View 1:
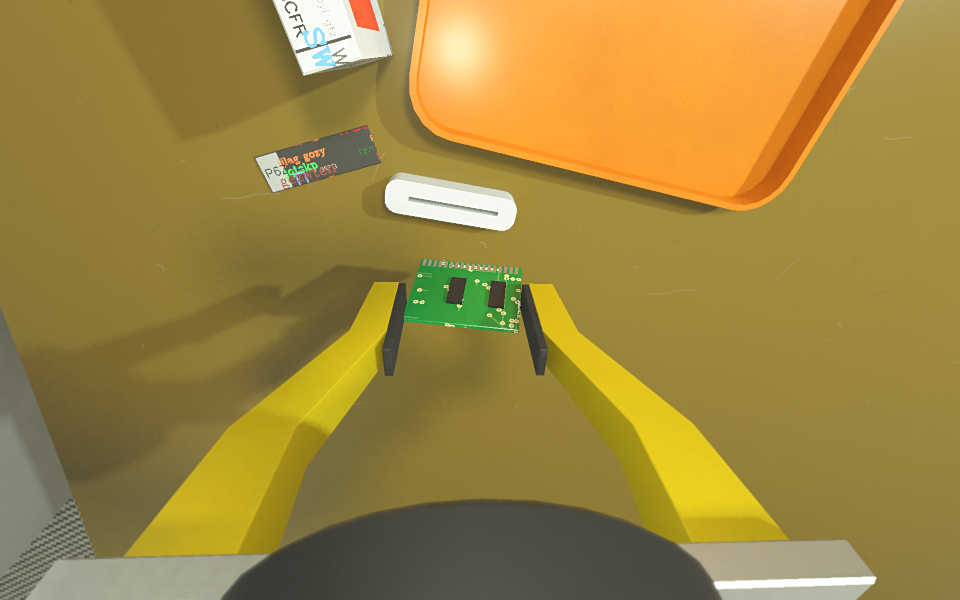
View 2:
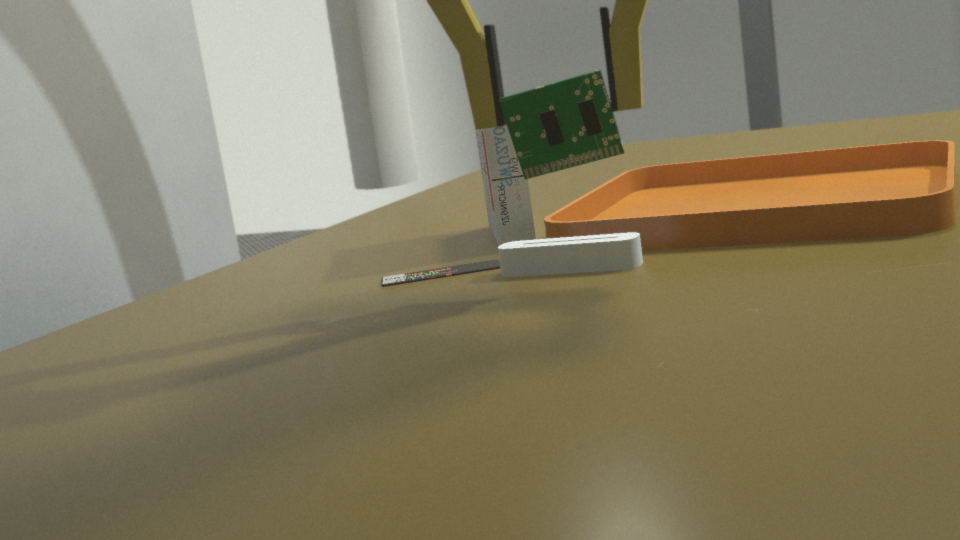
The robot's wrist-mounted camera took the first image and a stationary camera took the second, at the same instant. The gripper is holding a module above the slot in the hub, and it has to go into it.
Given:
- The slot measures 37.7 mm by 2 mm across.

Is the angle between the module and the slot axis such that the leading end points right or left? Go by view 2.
Right
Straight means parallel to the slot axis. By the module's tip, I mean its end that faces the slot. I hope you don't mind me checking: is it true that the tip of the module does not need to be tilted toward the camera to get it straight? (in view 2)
No
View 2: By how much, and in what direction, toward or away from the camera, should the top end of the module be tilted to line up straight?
11.3° away from the camera
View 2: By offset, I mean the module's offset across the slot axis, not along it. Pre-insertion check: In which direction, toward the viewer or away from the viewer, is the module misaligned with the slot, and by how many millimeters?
Toward the viewer, 13.1 mm
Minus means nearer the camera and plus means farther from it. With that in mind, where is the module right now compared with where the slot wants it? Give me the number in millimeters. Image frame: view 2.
-13.1 mm
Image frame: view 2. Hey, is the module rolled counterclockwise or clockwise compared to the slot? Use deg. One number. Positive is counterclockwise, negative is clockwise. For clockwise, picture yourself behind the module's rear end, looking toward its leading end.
8.9
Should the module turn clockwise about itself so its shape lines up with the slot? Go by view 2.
Yes
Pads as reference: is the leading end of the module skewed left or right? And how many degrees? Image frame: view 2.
Right, 8.1 deg
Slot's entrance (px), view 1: (453, 206)
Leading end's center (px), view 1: (471, 264)
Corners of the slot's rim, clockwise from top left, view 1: (408, 196), (498, 212), (497, 216), (407, 201)
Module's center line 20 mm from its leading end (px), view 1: (464, 301)
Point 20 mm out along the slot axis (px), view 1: (453, 224)
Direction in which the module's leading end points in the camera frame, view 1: [0.11, -0.69, 0.72]
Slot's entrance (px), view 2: (569, 240)
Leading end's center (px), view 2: (574, 166)
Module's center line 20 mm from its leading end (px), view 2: (558, 114)
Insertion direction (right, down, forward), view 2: [0.14, 0.97, 0.20]
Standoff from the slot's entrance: 29.2 mm
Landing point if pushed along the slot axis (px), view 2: (584, 245)
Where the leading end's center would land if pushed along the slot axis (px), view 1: (469, 234)
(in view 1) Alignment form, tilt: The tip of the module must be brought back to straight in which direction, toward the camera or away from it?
The tip must be brought back 12.3° away from the camera.
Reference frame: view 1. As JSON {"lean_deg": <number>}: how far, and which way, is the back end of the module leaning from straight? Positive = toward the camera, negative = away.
{"lean_deg": -12.3}
